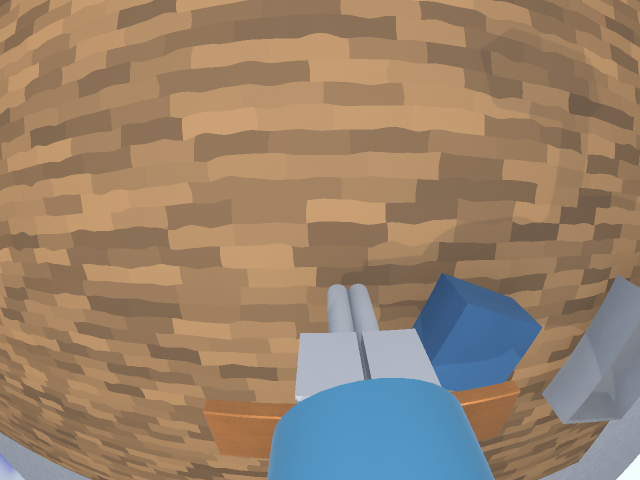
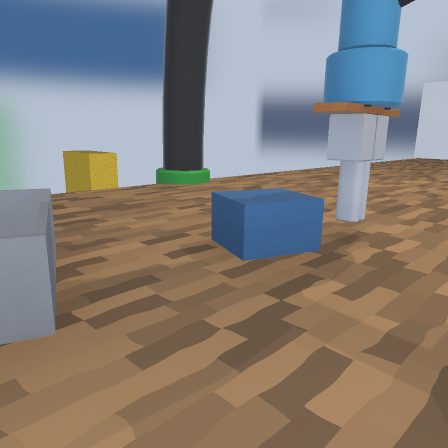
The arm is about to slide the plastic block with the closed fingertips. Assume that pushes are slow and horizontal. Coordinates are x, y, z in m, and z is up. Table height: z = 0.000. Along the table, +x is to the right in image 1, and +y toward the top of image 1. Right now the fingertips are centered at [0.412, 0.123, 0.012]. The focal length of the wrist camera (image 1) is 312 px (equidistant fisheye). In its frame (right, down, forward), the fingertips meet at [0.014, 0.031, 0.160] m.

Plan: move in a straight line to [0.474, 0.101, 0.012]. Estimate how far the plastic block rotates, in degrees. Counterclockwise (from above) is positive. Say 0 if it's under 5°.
0
